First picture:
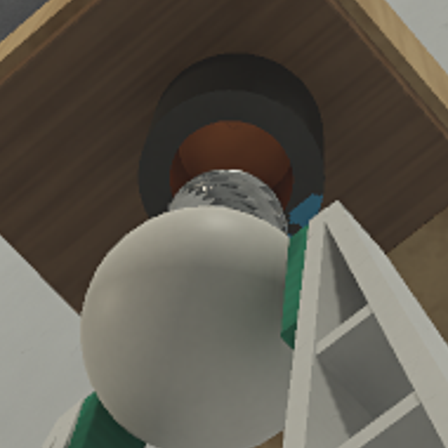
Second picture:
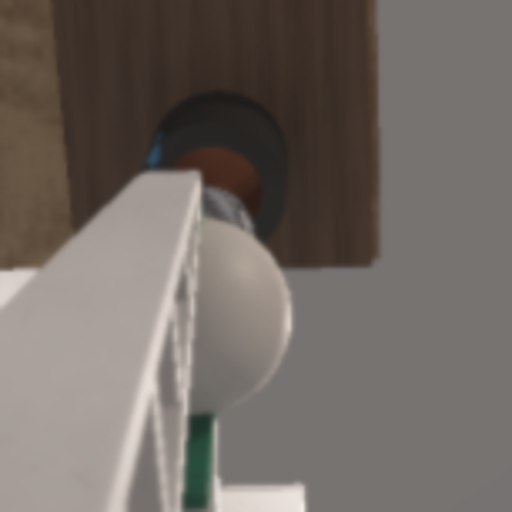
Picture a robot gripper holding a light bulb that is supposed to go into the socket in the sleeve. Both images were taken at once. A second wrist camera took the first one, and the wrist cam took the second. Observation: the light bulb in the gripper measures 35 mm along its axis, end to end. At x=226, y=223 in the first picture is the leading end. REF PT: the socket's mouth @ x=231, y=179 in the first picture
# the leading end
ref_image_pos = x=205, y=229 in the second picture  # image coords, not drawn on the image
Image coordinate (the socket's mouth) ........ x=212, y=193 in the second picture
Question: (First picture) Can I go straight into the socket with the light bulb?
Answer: Yes. It's lined up and straight, so push it straight in.
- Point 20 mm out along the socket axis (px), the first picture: x=221, y=250
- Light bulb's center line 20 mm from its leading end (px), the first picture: x=211, y=306
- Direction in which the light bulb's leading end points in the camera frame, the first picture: [0.00, -0.33, 0.94]
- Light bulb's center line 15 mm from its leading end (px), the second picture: x=198, y=277
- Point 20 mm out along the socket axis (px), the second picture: x=202, y=252
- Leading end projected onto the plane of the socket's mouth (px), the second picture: x=211, y=193
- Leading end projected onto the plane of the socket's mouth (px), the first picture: x=232, y=181

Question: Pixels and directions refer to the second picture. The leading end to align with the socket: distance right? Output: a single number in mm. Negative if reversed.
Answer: 0.2
